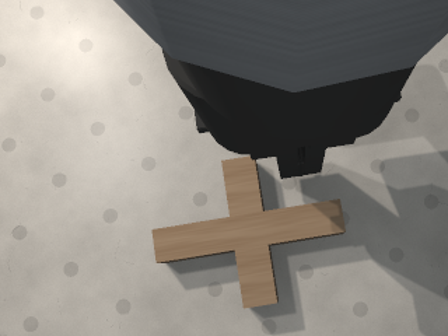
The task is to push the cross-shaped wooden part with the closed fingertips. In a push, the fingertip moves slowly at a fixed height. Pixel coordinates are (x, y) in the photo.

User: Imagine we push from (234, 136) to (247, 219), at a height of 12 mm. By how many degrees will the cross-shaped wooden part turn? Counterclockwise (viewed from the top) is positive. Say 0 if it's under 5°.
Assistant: 0
